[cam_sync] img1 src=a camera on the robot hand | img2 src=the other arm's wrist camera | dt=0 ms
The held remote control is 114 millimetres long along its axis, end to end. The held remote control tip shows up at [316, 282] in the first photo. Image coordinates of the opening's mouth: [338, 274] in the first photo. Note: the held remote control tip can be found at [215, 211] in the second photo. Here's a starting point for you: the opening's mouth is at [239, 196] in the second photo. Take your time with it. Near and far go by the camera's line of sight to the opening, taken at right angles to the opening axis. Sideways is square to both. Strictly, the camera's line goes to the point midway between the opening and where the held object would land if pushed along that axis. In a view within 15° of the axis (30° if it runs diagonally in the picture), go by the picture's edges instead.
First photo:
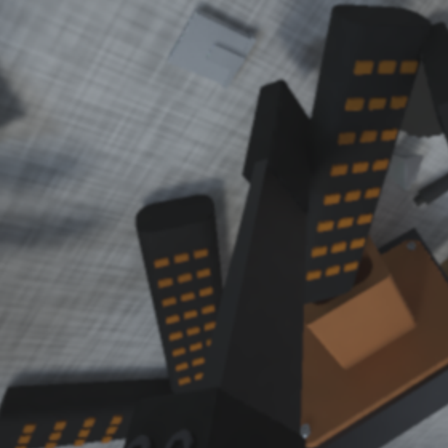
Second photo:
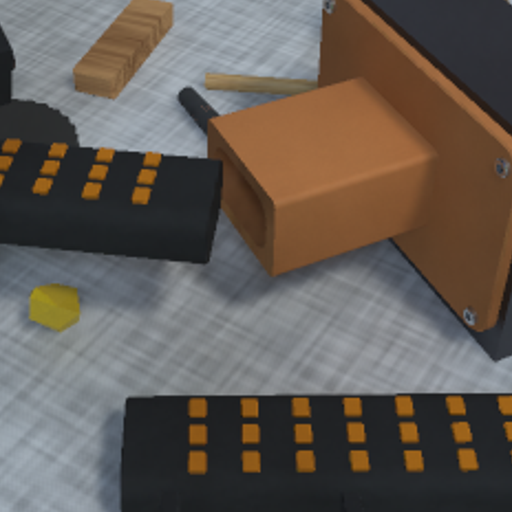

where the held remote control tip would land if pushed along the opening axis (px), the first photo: [325, 295]
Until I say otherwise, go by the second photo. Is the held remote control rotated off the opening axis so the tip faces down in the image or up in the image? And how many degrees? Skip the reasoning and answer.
down, 22°
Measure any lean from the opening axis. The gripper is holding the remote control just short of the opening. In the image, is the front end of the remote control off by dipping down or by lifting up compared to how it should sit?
down
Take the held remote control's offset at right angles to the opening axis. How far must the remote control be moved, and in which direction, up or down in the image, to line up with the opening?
2 mm up
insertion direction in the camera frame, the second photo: [0.91, -0.28, 0.31]
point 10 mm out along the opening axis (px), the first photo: [330, 262]
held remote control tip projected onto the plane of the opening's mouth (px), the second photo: [253, 199]
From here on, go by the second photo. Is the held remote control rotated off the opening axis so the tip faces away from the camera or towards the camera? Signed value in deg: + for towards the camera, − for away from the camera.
+24
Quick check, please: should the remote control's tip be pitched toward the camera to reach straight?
No
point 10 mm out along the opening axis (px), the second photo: [203, 207]
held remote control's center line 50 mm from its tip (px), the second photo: [17, 192]
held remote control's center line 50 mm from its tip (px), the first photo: [340, 185]
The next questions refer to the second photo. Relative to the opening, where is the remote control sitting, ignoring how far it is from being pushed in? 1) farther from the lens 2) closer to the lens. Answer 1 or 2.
2
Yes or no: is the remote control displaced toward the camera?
Yes
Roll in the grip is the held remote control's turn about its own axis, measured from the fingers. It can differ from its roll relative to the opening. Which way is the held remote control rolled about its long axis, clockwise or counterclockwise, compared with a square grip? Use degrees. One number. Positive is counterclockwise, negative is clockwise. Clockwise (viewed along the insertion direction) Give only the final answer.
+29
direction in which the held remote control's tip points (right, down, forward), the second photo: [0.99, 0.10, -0.09]
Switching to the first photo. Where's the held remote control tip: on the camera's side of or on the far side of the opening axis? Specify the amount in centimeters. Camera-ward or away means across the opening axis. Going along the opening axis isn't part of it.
camera's side, 0.3 cm
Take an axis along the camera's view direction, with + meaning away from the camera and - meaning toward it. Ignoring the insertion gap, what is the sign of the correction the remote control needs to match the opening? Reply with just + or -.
+
